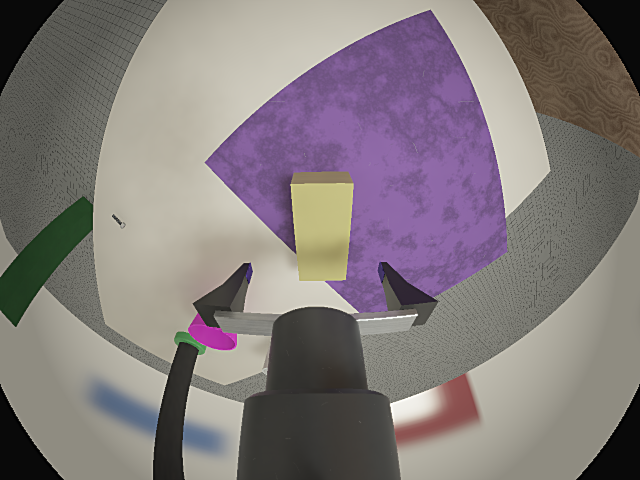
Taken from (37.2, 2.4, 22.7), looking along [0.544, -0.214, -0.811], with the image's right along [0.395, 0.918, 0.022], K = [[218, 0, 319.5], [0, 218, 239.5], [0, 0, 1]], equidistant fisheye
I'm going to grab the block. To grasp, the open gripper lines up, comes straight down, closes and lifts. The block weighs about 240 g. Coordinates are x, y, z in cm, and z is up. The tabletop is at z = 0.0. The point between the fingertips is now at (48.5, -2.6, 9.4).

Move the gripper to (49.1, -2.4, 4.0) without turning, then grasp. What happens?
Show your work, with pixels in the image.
Open fingertips: (267, 235) and (369, 234)
Their height above the table: 4.0 cm
Way in: clear.
Between the pads: nothing. They close 0.4 cm short of it.
Answer: The fingers miss it, and close on air.

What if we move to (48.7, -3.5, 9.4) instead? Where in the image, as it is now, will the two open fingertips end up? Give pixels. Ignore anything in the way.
(244, 271) and (368, 270)

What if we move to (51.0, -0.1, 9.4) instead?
(291, 277) and (409, 274)

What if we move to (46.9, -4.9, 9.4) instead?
(221, 261) and (347, 262)

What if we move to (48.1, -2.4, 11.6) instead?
(245, 281) and (386, 280)

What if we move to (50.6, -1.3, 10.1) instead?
(276, 284) and (398, 281)

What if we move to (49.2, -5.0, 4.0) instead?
(248, 244) and (347, 244)

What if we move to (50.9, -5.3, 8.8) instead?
(245, 287) and (356, 287)

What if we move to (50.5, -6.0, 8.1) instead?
(239, 281) and (347, 281)
